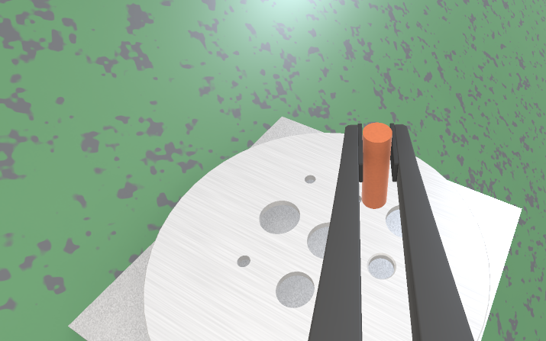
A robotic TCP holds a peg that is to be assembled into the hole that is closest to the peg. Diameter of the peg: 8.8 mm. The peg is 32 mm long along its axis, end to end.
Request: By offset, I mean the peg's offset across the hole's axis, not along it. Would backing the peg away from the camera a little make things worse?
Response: Yes
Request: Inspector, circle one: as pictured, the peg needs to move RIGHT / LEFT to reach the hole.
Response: Right
